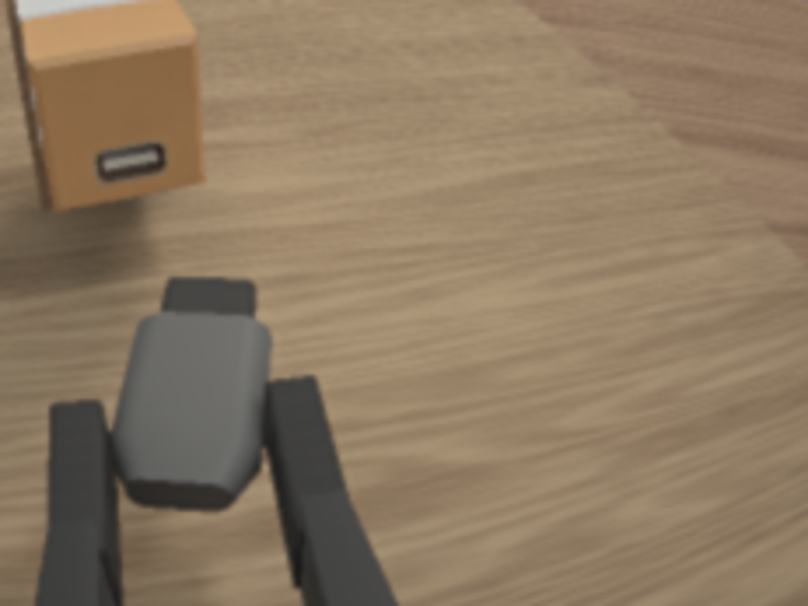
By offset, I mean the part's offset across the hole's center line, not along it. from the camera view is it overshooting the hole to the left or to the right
to the right
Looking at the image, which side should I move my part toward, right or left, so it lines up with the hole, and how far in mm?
Left, 5 mm
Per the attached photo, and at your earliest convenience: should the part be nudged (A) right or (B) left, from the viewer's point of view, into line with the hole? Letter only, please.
B
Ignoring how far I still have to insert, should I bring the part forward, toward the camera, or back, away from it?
I should bring it back.
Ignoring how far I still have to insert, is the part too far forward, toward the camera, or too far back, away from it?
It's too far forward.
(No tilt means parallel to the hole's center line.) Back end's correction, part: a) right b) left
a
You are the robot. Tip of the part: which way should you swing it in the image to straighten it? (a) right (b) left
b
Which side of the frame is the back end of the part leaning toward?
Left
